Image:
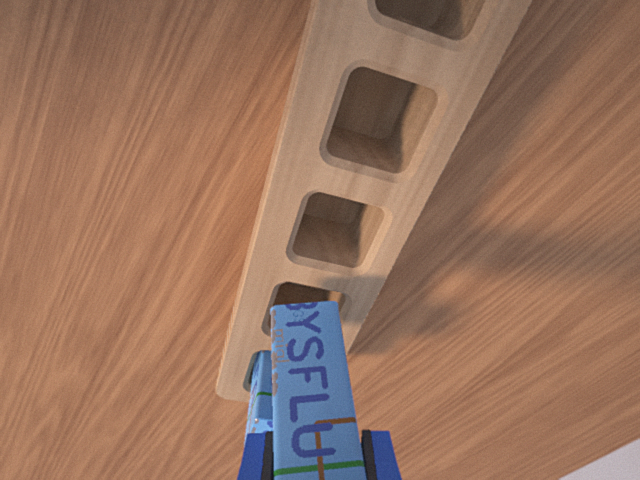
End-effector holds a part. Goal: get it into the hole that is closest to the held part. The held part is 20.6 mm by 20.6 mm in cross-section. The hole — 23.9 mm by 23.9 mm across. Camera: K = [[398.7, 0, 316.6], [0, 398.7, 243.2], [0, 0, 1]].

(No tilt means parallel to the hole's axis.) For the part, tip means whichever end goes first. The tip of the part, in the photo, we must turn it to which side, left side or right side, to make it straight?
right

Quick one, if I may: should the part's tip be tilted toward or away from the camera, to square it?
Away

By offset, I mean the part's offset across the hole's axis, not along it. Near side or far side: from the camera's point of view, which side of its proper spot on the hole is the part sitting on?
Near side

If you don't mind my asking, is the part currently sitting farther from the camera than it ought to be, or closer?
closer

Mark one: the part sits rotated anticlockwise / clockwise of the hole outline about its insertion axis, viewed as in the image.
anticlockwise

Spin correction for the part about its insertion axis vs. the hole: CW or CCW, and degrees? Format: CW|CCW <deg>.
CW 17.6
